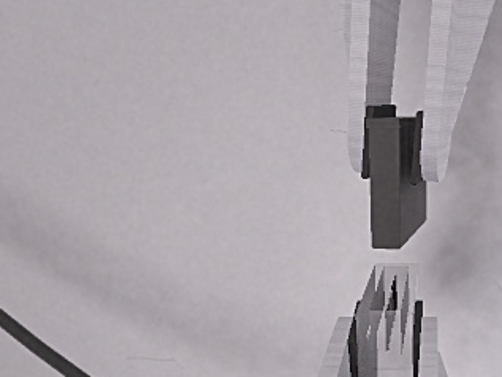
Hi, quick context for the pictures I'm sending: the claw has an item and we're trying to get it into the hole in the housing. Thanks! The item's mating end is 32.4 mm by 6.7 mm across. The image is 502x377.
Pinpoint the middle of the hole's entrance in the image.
(391, 285)

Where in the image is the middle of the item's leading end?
(401, 233)

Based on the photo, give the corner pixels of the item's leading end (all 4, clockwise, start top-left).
(370, 248), (403, 220), (427, 220), (400, 250)

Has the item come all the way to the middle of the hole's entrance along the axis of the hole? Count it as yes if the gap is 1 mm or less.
no

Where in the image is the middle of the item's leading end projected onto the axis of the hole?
(390, 233)

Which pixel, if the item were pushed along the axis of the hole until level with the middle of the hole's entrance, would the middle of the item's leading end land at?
(402, 285)

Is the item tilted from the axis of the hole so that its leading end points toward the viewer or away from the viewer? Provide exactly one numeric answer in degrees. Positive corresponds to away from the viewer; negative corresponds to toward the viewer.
-1.5

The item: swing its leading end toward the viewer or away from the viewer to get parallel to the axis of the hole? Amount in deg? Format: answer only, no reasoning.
1.5° away

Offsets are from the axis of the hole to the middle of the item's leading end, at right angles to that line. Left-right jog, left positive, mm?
3 mm

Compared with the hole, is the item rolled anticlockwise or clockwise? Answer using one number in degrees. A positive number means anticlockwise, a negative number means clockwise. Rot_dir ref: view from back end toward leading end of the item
-8.8
